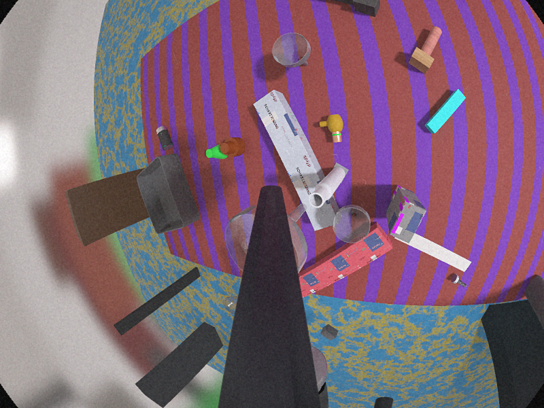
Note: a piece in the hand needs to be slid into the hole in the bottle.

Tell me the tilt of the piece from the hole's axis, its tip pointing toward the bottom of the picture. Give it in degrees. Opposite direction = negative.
0

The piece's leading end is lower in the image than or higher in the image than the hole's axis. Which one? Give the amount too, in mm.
Higher, 7.9 mm
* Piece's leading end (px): (303, 207)
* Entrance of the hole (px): (316, 200)
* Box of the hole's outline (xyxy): [310, 194, 322, 206]
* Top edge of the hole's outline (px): (316, 194)
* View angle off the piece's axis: 31 deg
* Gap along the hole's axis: 35.5 mm
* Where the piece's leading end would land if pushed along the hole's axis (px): (316, 192)
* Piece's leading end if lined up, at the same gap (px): (302, 216)
